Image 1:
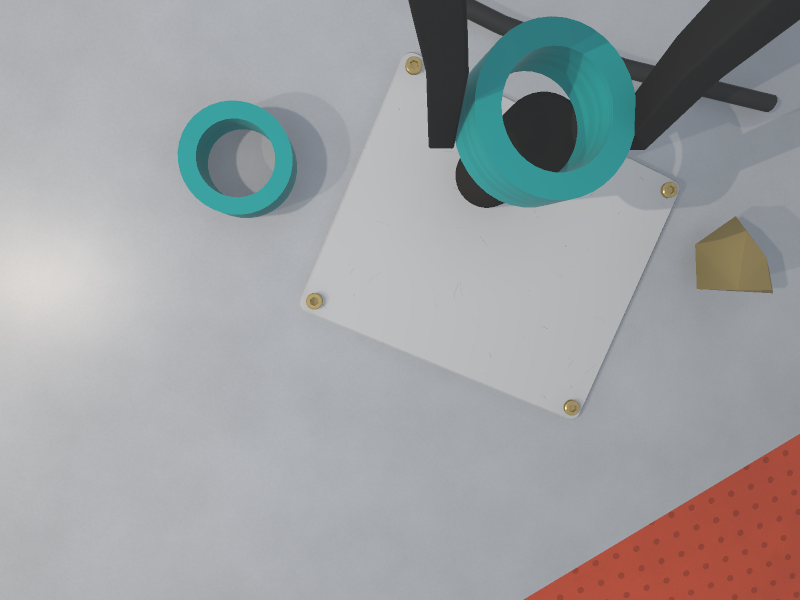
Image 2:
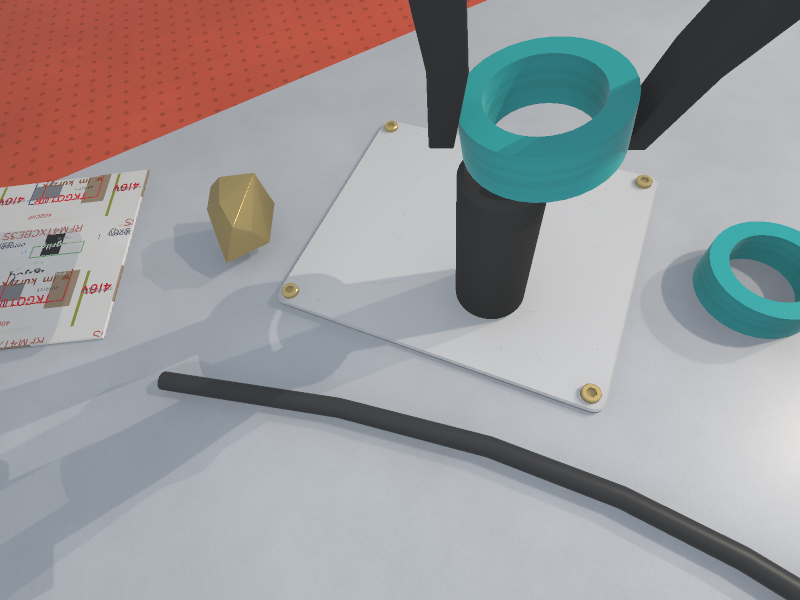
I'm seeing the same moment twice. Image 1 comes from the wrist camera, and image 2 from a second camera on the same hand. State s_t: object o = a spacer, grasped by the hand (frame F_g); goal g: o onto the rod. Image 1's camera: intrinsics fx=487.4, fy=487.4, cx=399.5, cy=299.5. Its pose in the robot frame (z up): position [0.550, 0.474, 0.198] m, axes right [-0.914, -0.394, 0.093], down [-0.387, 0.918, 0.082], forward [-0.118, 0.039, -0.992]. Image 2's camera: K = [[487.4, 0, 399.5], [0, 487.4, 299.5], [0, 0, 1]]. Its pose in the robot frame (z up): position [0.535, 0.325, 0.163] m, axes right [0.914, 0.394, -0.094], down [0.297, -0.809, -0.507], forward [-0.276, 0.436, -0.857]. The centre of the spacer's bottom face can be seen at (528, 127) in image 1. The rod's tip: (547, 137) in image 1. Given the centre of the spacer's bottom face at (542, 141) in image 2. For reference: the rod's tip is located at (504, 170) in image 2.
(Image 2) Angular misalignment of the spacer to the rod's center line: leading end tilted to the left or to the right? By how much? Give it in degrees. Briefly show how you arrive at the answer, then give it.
Leading end at (542, 141)
10 mm back along its center line: (543, 108)
If it were straight, that would be at (548, 107)
The difference has a component of 5.3 px to the left
At about 4.39 px/mm, that's 5.3 / 4.39 = 1.2 mm
Its rear end leans asin(1.2 / 10) = 7° that way, so its leading end points to the right
Answer: right, 7°
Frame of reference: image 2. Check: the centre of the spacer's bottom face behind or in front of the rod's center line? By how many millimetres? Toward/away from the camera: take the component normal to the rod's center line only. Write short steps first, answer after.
Image 2: leading end at (542, 141), rod at (504, 170)
Image 1: leading end at (528, 127), rod at (547, 137)
Let g be the gap along the axis, d the offset away from image 2's camera, and s the offset to the right in image 2
s ≈ 8.4 mm
In image 2 it looks 7.7 mm out along the axis: 0.71 g + 0.7 d - 0.03 s = 7.7
In image 1 it looks -2.7 mm out along the axis: 0.43 g - 0.65 d - 0.63 s = -2.7
Solving: g = 9.2 mm, d = 2.1 mm
Answer: behind, 2.1 mm
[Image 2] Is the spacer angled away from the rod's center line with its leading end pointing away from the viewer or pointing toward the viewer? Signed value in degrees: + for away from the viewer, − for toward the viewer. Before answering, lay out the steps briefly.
Leading end at (542, 141)
10 mm back along its center line: (543, 108)
If it were straight, that would be at (548, 107)
The difference has a component of 1.2 px toward the viewer
At about 2.84 px/mm, that's 1.2 / 2.84 = 0.4 mm
Its rear end leans asin(0.4 / 10) = 2° that way, so its leading end points away from the viewer
Answer: 2
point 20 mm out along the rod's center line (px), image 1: (580, 115)
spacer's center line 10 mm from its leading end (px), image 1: (548, 115)
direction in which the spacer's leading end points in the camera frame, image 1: [-0.22, -0.07, 0.97]
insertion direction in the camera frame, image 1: [-0.09, -0.08, 0.99]
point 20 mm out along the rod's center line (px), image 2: (511, 107)
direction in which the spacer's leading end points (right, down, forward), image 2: [0.22, 0.49, 0.85]
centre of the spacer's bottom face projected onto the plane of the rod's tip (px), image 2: (536, 167)
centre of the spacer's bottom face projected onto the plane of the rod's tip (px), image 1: (516, 136)
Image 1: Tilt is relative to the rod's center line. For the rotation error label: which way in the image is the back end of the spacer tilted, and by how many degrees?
Right, 7°
